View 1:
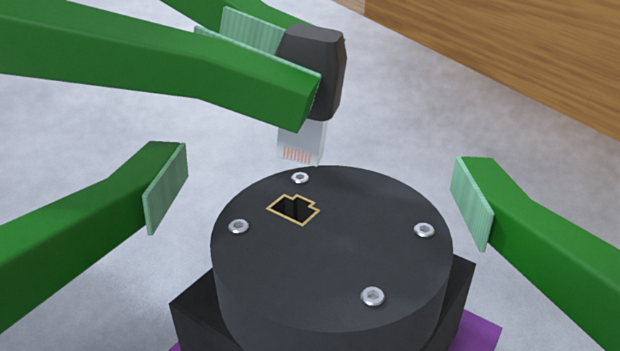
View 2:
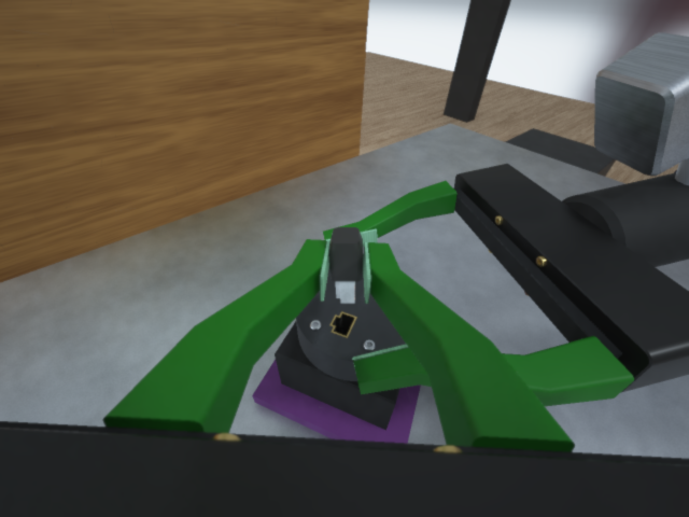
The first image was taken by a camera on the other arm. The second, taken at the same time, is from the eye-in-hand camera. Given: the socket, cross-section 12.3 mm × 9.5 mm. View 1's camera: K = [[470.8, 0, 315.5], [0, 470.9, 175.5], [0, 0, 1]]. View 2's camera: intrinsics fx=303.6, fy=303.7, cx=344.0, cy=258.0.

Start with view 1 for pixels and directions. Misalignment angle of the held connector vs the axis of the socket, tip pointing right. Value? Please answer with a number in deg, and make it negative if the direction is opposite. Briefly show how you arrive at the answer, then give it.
Tip at [299, 156]
30 mm back along its center line: [312, 49]
If it were straight, that would be at [297, 50]
The difference has a component of 15.1 px right
At about 4.19 px/mm, that's 15.1 / 4.19 = 3.6 mm
Its top leans asin(3.6 / 30) = 7° that way, so its tip points left
Answer: -7
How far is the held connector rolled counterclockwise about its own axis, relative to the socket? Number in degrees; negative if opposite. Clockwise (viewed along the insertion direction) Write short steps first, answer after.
Across its tip, its midline runs from [279, 151] to [319, 161]
Matched to the socket, that would run from [283, 148] to [316, 164]
So it's rolled about 20° counterclockwise
Answer: 20
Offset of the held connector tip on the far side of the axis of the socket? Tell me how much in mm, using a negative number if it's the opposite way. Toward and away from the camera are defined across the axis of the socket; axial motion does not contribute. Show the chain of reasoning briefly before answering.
View 1: tip at [299, 156], socket at [292, 209]
View 2: tip at [348, 295], socket at [344, 324]
Let g be the gap along the axis, d the offset away from view 1's camera, and s the offset to the right in view 1
s ≈ 2.3 mm
In view 1 it looks 14.4 mm out along the axis: 0.77 g + 0.63 d - 0.01 s = 14.4
In view 2 it looks 1.1 mm across the axis (right is positive): -0.95 d - 0.32 s = 1.1
Solving: g = 20.3 mm, d = -1.9 mm
Answer: -1.9
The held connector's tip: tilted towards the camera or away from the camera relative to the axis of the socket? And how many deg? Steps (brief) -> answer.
Tip at [299, 156]
30 mm back along its center line: [312, 49]
If it were straight, that would be at [297, 50]
The difference has a component of 1.7 px away from the camera
At about 1.5 px/mm, that's 1.7 / 1.5 = 1.1 mm
Its top leans asin(1.1 / 30) = 2° that way, so its tip points towards the camera
Answer: towards, 2°
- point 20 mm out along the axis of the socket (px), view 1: [291, 153]
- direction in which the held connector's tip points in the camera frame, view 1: [-0.12, 0.84, 0.54]
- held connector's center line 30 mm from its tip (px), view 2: [346, 243]
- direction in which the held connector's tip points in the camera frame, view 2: [0.04, 0.80, 0.60]
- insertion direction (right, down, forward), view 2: [-0.03, 0.73, 0.68]
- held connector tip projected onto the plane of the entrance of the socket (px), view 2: [346, 320]
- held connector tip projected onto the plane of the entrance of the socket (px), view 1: [300, 213]
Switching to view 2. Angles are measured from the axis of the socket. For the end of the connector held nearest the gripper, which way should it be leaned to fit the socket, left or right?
right
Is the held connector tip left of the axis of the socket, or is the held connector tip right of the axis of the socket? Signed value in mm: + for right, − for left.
1.1
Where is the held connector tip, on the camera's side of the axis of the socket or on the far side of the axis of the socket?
far side
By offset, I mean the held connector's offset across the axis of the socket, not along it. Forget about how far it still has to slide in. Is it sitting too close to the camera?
No
